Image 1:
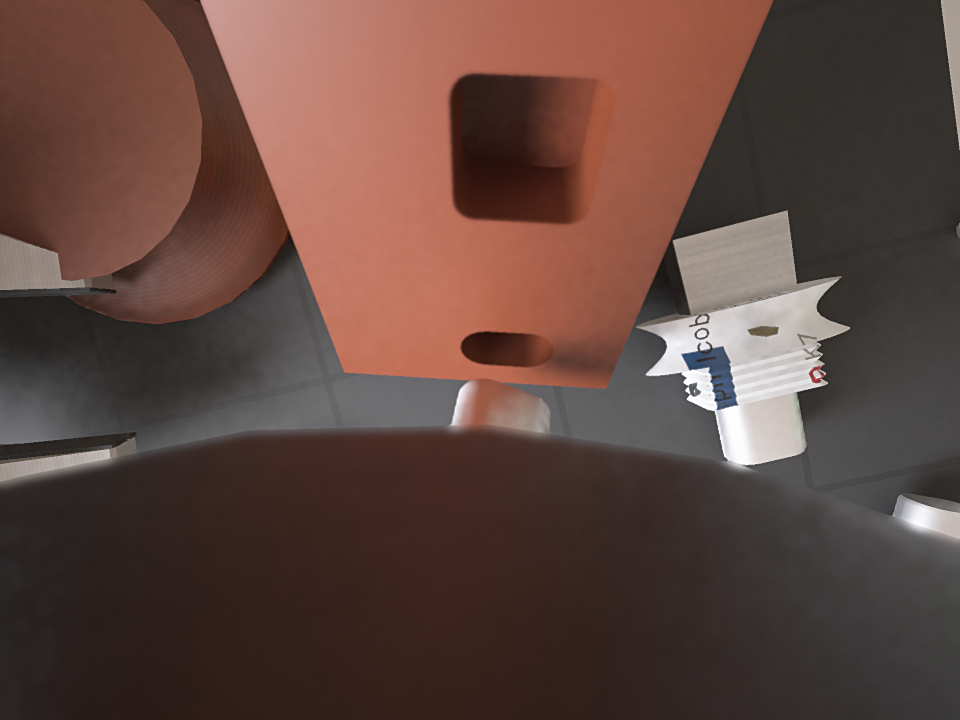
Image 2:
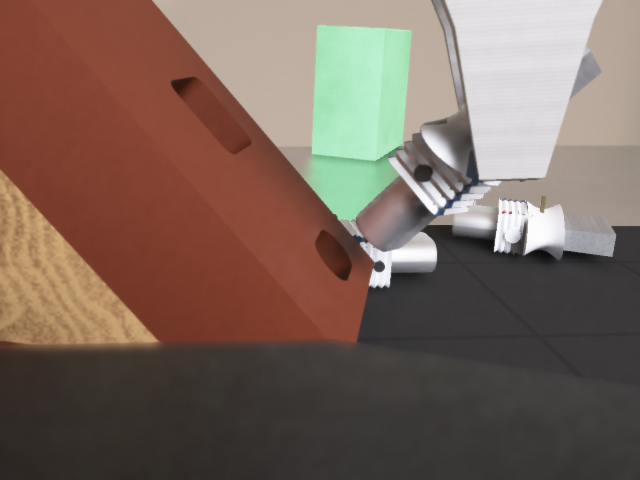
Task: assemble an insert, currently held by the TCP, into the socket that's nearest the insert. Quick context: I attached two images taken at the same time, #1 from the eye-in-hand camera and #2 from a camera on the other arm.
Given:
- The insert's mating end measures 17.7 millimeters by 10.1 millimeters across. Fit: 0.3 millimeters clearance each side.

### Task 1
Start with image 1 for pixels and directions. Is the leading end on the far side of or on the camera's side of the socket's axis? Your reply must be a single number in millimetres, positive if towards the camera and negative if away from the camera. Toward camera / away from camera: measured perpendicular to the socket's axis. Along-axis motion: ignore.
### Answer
-2.2

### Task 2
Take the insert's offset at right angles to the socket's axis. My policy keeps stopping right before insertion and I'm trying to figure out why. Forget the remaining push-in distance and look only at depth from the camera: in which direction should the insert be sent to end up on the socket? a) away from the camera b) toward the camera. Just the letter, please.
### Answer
b

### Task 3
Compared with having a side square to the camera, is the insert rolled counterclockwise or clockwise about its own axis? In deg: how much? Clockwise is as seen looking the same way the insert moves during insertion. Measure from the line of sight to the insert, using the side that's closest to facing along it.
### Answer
19° clockwise

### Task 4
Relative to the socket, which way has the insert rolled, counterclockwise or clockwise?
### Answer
Clockwise

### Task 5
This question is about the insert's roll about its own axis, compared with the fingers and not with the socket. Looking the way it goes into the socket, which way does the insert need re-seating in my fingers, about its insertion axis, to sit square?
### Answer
Counterclockwise

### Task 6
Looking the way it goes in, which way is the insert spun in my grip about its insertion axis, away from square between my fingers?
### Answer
Clockwise

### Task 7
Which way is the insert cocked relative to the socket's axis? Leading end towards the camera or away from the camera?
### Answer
Away

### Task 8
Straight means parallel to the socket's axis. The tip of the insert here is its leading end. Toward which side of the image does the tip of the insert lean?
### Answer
Right
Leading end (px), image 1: (505, 402)
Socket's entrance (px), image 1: (506, 350)
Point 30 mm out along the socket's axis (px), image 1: (500, 499)
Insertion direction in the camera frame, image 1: [0.07, -0.80, 0.60]
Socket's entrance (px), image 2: (334, 254)
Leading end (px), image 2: (378, 233)
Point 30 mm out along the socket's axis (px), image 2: (444, 168)
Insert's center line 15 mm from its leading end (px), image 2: (429, 186)
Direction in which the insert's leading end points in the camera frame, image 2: [-0.67, 0.63, 0.39]
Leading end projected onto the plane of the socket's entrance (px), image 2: (340, 262)
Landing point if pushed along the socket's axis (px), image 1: (507, 357)

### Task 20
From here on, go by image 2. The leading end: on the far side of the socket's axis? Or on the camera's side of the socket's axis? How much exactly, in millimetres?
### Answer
0.6 mm to the far side

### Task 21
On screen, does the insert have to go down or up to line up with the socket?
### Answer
Up

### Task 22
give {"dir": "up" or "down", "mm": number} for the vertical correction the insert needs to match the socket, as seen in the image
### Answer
{"dir": "up", "mm": 2.2}
